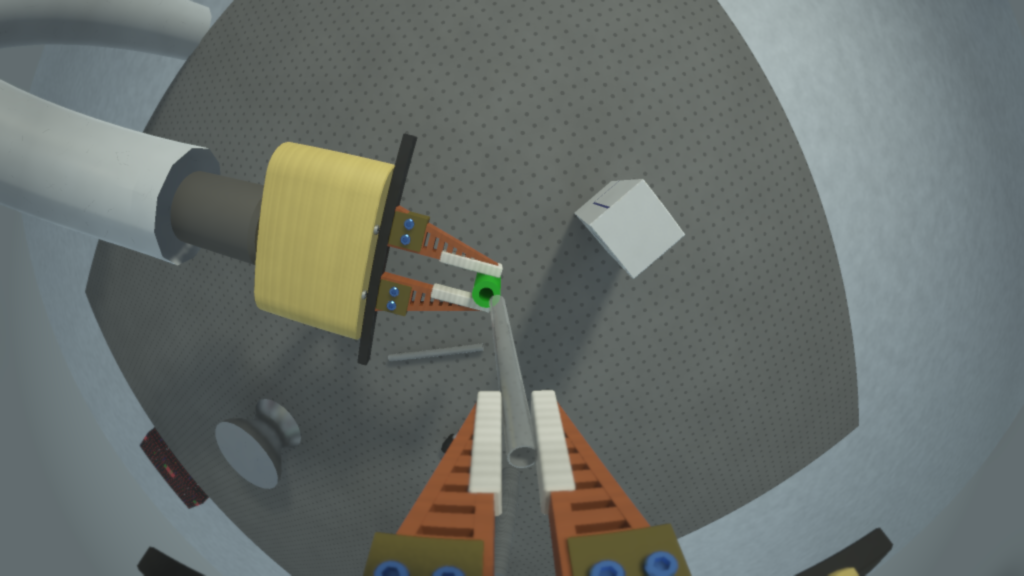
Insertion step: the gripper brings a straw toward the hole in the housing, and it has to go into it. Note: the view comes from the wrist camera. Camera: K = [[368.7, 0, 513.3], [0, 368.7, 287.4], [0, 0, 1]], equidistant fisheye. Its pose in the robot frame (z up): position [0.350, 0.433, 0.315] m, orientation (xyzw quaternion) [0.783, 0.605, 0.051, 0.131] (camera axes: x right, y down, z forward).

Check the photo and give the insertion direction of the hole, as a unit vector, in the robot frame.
[-0.08, -0.09, -0.99]
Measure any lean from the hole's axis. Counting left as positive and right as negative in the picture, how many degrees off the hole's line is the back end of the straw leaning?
-4°
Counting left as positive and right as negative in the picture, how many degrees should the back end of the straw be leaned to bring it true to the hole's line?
4°
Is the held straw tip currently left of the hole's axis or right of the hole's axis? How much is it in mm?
5.2 mm right
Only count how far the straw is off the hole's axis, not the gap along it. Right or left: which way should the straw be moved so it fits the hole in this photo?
left
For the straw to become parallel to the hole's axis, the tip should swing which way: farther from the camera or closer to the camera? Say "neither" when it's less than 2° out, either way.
neither
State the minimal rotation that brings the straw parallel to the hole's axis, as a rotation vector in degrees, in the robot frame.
[4, -1, 0]
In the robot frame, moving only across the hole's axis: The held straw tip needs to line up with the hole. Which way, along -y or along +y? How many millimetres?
7.0 mm -y
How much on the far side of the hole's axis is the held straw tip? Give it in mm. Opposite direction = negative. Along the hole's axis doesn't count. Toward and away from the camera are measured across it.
-5.9
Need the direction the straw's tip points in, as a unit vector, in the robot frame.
[-0.09, -0.16, -0.98]
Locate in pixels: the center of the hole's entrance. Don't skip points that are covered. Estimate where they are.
(486, 294)
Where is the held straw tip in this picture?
(497, 302)
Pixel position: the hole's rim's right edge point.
(493, 295)
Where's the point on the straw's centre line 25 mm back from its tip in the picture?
(501, 326)
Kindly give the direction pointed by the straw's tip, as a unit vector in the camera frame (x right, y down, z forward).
[-0.10, -0.31, 0.94]
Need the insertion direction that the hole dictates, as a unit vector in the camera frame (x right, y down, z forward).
[-0.03, -0.32, 0.95]
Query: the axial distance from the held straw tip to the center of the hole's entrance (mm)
25.1
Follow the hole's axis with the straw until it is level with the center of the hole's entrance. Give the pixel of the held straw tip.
(497, 284)
